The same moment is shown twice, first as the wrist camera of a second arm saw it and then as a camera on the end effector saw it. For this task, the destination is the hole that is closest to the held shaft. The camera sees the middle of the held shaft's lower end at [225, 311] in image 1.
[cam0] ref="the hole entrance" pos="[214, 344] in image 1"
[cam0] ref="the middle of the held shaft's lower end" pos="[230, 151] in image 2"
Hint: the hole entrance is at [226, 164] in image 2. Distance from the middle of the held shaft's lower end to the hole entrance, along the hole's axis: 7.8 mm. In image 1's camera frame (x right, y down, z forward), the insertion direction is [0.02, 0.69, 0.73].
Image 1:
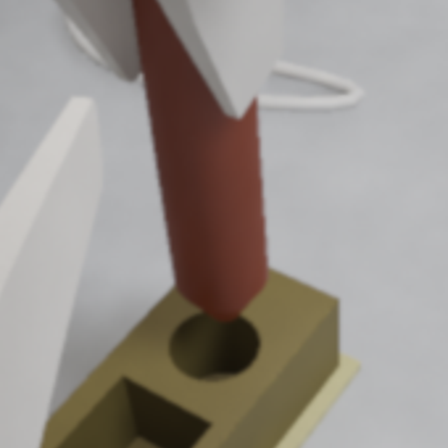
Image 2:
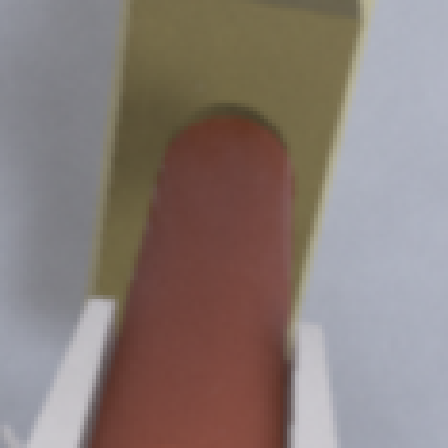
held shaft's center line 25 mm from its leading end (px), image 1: [217, 243]
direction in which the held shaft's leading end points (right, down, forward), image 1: [0.02, 0.69, 0.73]
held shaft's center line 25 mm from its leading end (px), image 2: [222, 206]
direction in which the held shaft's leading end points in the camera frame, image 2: [0.09, -0.58, 0.81]
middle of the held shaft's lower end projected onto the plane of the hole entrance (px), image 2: [232, 136]
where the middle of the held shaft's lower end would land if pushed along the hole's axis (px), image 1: [227, 330]
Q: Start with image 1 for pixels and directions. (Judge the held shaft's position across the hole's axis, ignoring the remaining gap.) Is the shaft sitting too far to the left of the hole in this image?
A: No
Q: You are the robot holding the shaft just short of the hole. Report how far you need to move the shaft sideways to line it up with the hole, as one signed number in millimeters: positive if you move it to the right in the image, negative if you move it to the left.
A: -4.0 mm
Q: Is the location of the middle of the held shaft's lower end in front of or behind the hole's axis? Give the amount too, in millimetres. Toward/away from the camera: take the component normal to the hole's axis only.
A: 4.3 mm behind
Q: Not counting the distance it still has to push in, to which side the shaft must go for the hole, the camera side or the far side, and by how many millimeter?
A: To the camera side, 4.3 mm.
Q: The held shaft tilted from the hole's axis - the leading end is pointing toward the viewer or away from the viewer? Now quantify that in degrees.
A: 0°
